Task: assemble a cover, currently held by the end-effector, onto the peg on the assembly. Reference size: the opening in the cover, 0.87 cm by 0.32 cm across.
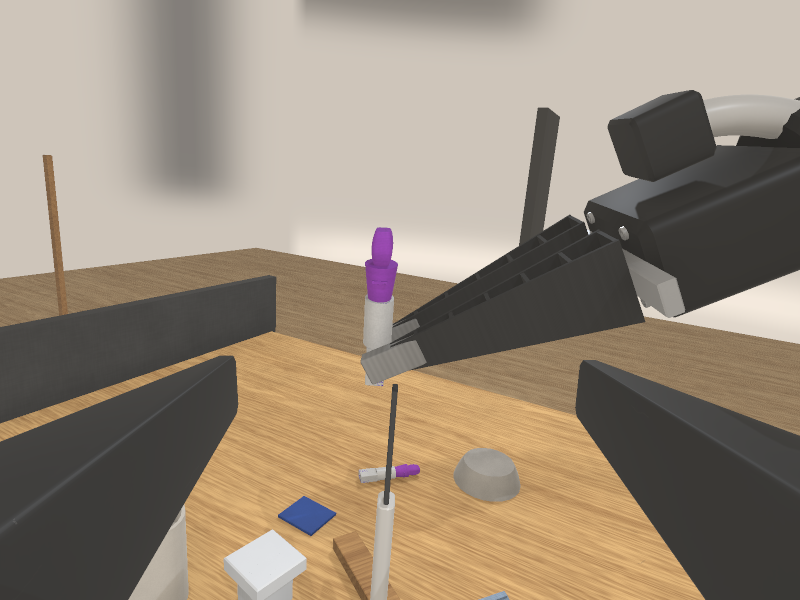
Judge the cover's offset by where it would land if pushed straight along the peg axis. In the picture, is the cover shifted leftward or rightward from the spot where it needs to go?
It's shifted leftward.
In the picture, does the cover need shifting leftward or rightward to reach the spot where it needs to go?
It needs shifting rightward.
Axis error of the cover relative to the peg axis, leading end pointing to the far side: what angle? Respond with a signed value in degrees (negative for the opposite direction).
6.7
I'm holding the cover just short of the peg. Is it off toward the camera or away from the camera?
It's off away from the camera.
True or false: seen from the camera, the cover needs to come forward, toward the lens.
True
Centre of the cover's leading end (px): [375, 378]
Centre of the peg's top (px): [395, 387]
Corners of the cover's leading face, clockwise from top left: [367, 370], [385, 371], [383, 386], [364, 385]
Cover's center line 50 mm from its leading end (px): [381, 271]
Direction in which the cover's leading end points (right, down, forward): [-0.07, 0.93, 0.36]
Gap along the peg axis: 1.2 mm
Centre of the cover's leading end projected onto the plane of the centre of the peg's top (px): [374, 380]
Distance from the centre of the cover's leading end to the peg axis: 10.9 mm
